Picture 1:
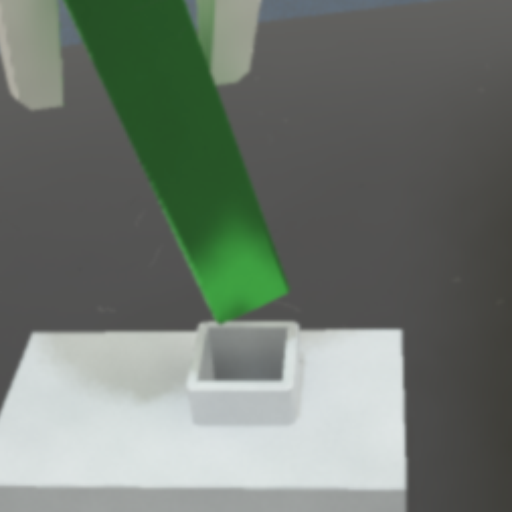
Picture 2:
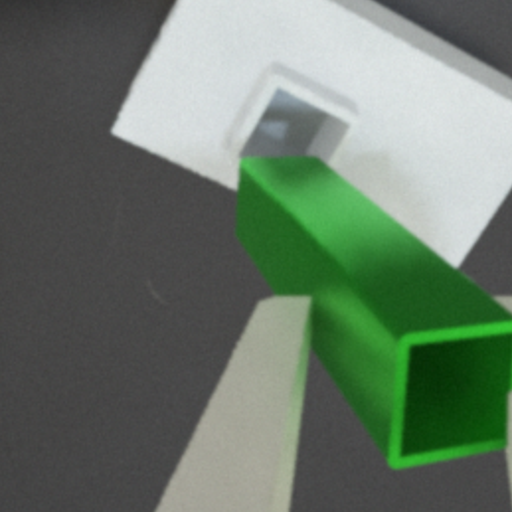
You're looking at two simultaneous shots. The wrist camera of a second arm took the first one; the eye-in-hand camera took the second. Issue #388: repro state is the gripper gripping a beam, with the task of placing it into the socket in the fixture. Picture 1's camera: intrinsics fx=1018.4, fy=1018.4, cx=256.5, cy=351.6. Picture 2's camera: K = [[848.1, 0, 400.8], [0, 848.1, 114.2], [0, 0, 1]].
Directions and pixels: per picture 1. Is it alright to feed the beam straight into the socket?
Not yet. Swing the beam's back end 11° right and 12° away from the camera, pivoting on its leading end. Twist it 24° clockwise, as seen from its back end. Shift the beam 1.1 mm left and 7.0 mm towards the camera. Then push it straight in.
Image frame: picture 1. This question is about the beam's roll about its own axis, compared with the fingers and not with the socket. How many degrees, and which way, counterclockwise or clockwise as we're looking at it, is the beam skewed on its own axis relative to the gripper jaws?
5 degrees clockwise
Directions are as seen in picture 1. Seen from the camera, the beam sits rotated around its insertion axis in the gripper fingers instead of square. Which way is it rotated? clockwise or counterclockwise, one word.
clockwise
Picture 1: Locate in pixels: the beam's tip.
(241, 282)
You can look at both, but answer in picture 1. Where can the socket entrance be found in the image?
(243, 353)
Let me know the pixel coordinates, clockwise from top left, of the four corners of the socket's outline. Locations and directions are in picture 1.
(207, 327), (288, 326), (282, 381), (196, 381)
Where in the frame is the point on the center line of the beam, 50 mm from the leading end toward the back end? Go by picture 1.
(152, 72)
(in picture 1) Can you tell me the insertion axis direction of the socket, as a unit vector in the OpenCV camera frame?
[0.08, 0.76, 0.65]
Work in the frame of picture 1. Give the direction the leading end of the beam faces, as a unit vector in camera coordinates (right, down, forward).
[0.25, 0.57, 0.78]
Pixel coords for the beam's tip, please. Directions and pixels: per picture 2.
(278, 197)
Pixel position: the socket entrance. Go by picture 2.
(294, 140)
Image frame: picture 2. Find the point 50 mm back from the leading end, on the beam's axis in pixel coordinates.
(383, 311)
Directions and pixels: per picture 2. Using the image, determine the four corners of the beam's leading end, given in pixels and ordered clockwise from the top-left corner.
(238, 157), (320, 155), (315, 234), (235, 239)
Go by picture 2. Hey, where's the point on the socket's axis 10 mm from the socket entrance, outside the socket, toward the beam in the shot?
(296, 161)
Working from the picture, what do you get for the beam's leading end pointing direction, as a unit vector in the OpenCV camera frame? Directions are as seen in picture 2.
[-0.40, -0.20, 0.90]
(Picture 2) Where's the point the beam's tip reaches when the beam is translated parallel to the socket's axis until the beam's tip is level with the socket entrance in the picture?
(277, 171)
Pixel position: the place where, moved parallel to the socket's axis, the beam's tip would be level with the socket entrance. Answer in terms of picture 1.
(246, 329)
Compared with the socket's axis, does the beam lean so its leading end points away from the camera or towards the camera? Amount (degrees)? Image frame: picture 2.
Away, 7°
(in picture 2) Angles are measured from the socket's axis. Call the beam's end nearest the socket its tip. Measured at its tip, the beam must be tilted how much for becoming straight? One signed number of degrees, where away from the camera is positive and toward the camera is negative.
-7°
